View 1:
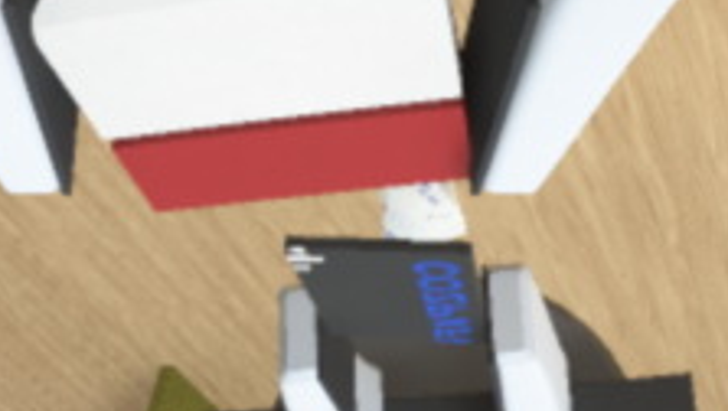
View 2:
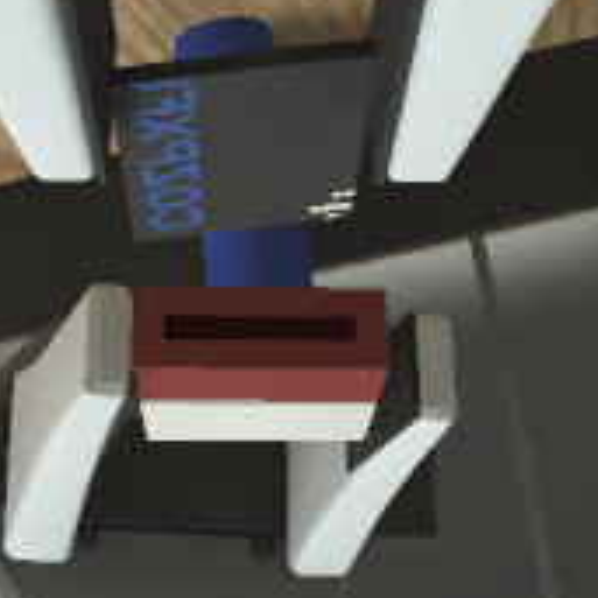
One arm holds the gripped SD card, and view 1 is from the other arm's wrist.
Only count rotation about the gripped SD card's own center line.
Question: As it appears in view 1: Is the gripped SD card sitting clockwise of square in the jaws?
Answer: yes
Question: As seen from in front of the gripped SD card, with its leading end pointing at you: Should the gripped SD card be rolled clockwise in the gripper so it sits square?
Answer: no
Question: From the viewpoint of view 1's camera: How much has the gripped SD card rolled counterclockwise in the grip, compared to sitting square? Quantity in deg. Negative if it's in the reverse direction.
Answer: -8
